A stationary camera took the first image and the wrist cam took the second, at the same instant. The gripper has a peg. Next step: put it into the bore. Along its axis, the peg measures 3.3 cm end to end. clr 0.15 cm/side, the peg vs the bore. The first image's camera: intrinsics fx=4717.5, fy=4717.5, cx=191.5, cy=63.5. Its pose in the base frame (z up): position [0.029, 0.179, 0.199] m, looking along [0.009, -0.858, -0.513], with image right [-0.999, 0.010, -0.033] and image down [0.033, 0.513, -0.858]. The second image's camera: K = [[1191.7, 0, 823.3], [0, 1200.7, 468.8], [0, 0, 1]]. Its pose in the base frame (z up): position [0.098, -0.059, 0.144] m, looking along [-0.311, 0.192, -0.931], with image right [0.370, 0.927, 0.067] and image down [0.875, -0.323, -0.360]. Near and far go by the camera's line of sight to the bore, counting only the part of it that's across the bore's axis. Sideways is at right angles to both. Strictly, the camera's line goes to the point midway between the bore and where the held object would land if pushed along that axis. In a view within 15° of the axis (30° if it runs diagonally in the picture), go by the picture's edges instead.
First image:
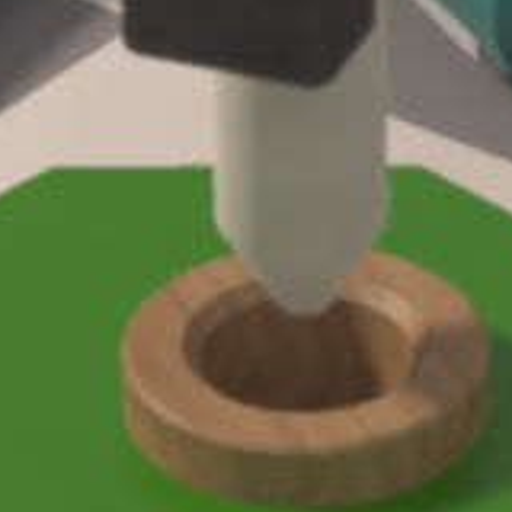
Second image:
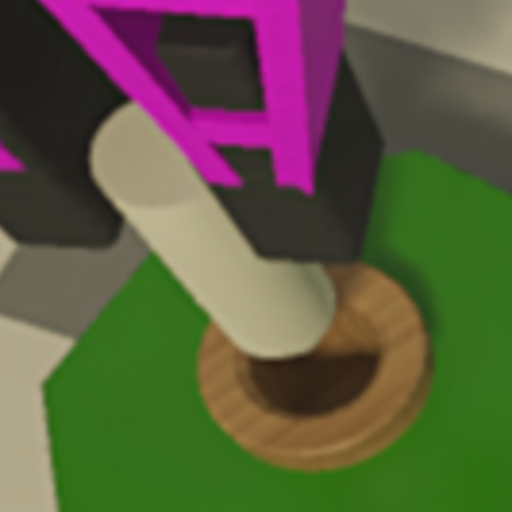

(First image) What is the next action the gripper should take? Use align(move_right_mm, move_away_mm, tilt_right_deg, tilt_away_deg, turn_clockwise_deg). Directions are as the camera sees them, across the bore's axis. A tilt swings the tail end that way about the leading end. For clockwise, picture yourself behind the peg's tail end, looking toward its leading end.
align(0.0, 0.0, 0, 0, 0)
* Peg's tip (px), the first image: (304, 300)
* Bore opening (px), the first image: (305, 341)
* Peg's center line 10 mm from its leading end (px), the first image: (301, 173)
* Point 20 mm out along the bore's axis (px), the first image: (299, 85)
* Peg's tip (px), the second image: (301, 337)
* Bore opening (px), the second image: (311, 351)
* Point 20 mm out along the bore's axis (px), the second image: (242, 256)
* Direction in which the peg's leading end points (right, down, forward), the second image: [-0.07, 0.36, 0.93]
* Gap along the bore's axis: 3.3 mm
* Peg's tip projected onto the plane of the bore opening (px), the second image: (311, 351)
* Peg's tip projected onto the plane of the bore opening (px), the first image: (305, 341)
